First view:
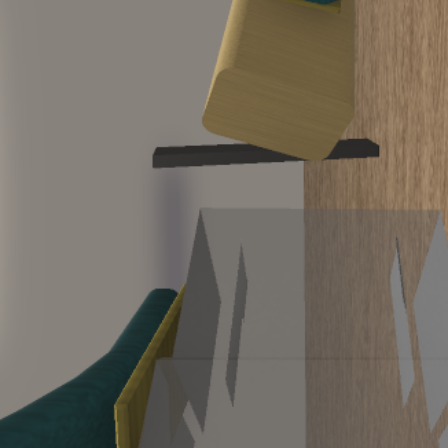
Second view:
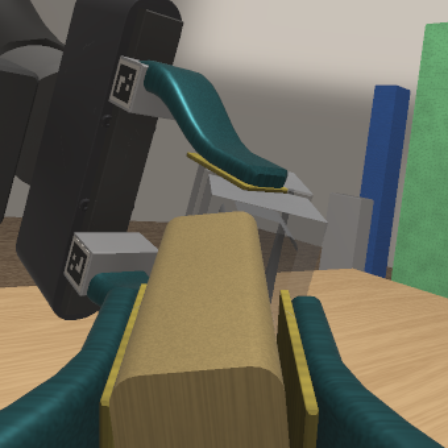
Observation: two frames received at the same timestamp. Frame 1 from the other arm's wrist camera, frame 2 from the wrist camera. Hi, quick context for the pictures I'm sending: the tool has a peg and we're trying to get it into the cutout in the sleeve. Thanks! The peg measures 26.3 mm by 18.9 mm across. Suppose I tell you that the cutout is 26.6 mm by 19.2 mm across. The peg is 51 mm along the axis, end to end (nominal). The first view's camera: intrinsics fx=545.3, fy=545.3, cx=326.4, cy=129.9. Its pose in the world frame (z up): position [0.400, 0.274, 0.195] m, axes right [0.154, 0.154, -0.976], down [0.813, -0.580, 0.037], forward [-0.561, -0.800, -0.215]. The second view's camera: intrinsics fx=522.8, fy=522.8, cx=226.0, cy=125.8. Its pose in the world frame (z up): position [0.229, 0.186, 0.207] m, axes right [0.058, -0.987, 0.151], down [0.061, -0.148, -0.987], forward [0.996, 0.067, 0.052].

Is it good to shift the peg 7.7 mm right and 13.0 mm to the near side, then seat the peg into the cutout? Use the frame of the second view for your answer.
Not yet. That move goes the wrong way. Tilt the peg's tail end 4° right, pivoting on its leading end. Twist it 20° clockwise, as seen from its tail end. Move the peg 7.7 mm right and 13.0 mm to the far side. Then guide it straight in.

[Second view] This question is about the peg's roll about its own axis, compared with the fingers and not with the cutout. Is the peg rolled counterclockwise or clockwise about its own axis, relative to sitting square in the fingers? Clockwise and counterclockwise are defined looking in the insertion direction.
counterclockwise

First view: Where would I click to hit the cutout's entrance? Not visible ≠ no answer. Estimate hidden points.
(319, 260)

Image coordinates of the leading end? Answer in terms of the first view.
(276, 118)

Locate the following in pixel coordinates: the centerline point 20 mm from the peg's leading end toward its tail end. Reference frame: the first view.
(286, 49)

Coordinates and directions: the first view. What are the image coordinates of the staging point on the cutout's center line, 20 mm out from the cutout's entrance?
(319, 174)

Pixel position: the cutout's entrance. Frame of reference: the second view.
(250, 279)

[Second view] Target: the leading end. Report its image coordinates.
(215, 274)

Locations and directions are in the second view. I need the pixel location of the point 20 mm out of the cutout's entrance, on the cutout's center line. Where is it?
(261, 317)

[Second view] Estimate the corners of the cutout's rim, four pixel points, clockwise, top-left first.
(228, 221), (301, 238), (272, 334), (201, 319)

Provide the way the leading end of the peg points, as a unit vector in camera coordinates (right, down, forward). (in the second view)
[0.00, -0.16, 0.99]

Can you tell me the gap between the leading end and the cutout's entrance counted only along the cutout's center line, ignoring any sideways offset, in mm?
23.0

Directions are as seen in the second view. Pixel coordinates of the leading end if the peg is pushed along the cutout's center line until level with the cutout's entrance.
(211, 237)

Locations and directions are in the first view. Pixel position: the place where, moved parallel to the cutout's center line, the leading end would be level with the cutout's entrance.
(269, 218)
